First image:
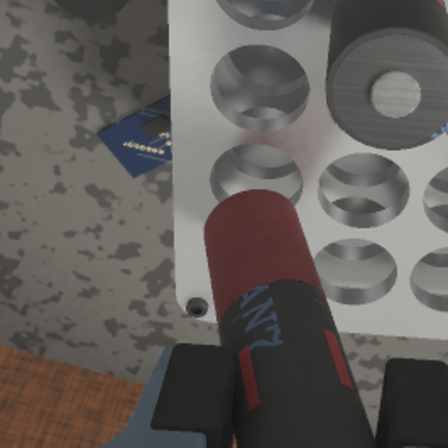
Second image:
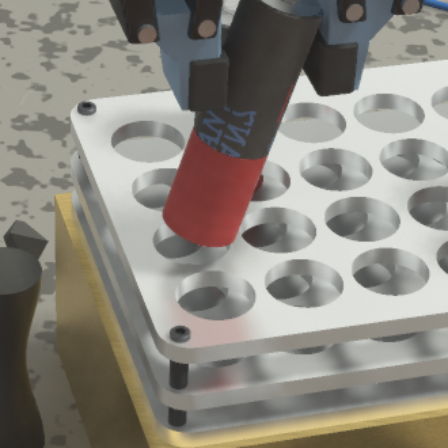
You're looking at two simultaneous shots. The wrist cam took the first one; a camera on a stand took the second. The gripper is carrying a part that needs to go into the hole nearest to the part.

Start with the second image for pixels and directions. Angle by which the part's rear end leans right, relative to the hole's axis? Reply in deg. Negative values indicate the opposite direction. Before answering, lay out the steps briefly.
Tip at (198, 225)
50 mm back along its center line: (259, 65)
If it were straight, that would be at (205, 65)
The difference has a component of 54.4 px right
At about 3.92 px/mm, that's 54.4 / 3.92 = 13.9 mm
Its rear end leans asin(13.9 / 50) = 16° that way, so its tip points left
Answer: 16
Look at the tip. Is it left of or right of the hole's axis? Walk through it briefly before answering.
Tip at (198, 225), hole at (191, 241)
Gap along the axis ≈ 9.0 mm
Pushed straight in, it lands at (197, 252)
Its miss has a component of 6.1 px right
Scale that way ≈ 3.67 px/mm
Offset = 6.1 / 3.67 = 1.7 mm
Answer: right
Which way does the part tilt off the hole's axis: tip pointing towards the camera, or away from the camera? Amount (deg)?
towards, 6°
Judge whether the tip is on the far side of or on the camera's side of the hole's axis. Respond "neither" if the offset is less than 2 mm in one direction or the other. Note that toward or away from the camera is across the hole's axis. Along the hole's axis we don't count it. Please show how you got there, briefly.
The second image: tip at (198, 225), hole at (191, 241)
The first image: tip at (251, 227), hole at (256, 183)
Let g be the gap along the axis, d the offset away from the second image's camera, and s the offset to the right in the second image
s ≈ 1.7 mm
In the second image it looks 4.2 mm out along the axis: 0.8 g + 0.59 d = 4.2
In the first image it looks 9.6 mm out along the axis: 0.6 g - 0.79 d + 0.11 s = 9.6
Solving: g = 9.0 mm, d = -5.1 mm
Answer: camera's side
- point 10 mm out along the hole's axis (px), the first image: (250, 210)
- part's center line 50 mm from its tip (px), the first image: (301, 425)
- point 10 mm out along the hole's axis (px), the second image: (193, 211)
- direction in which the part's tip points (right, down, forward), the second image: [-0.33, 0.76, 0.56]
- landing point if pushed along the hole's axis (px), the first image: (256, 201)
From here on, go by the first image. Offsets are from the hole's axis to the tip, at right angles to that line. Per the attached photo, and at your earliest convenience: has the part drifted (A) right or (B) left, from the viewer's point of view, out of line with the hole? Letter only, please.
A
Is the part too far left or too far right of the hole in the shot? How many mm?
Right, 0.9 mm
